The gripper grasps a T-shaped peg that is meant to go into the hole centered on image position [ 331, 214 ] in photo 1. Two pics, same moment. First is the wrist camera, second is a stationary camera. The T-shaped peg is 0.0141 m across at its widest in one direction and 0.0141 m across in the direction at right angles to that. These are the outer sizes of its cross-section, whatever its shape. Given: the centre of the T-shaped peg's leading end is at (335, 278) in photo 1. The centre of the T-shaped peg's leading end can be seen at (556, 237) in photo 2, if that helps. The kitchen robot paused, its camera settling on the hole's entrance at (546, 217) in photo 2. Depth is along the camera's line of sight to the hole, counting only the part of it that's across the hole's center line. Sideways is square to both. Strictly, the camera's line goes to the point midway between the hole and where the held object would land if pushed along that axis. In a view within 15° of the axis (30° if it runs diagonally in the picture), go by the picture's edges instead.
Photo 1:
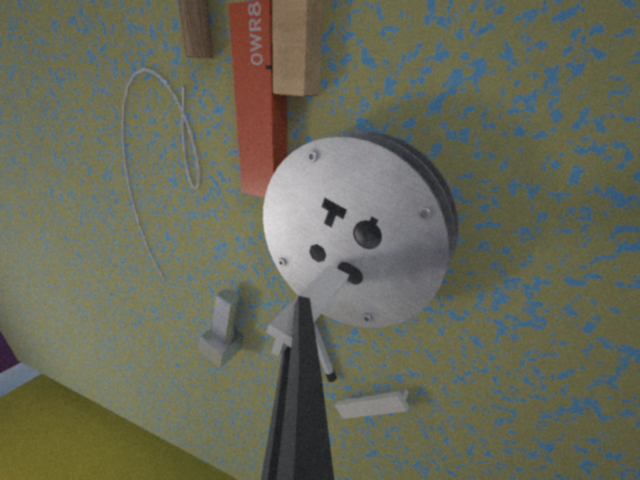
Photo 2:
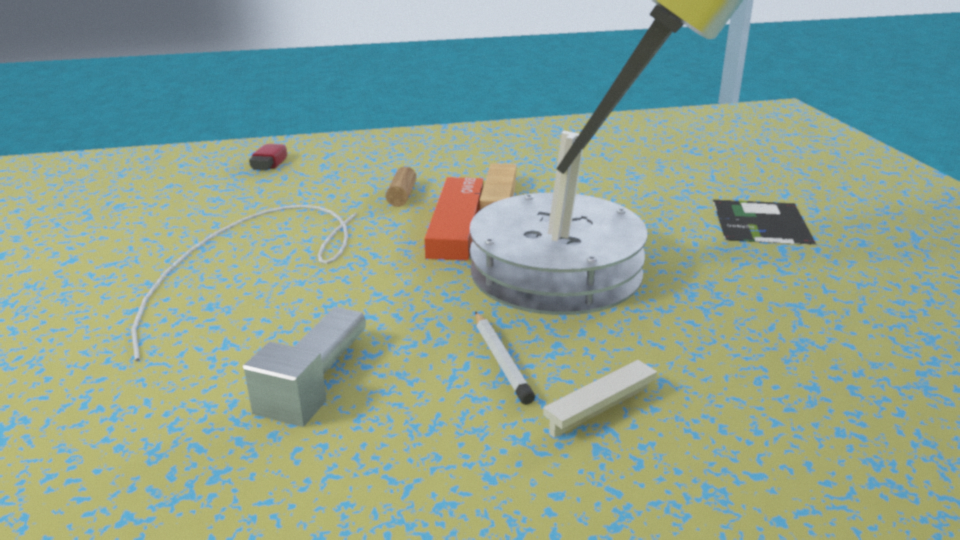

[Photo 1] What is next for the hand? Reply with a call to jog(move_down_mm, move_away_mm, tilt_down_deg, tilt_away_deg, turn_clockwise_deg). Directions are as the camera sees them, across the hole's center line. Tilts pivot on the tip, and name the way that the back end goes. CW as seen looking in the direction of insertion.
jog(-32.3, -25.3, -1, 7, 3)
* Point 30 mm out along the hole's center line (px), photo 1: (304, 231)
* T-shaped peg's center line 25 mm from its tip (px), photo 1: (319, 297)
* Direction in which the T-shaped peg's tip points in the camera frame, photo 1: [0.41, -0.31, 0.86]
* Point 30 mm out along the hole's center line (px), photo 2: (547, 177)
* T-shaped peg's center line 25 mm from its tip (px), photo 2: (562, 201)
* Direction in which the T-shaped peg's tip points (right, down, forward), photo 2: [-0.10, 0.90, 0.42]
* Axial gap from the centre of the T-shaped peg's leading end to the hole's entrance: 0.4 cm
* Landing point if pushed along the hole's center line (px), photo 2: (556, 242)
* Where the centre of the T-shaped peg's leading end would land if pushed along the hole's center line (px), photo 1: (338, 275)
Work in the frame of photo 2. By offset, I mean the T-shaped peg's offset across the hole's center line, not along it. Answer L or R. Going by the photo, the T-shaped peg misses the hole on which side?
R
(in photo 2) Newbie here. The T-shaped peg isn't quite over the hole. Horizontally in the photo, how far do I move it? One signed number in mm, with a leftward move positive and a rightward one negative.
+8 mm
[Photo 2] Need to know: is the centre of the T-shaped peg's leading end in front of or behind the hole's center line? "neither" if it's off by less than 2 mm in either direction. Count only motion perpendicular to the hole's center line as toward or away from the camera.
In front
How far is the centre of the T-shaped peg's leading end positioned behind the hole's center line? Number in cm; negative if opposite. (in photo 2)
-4.0
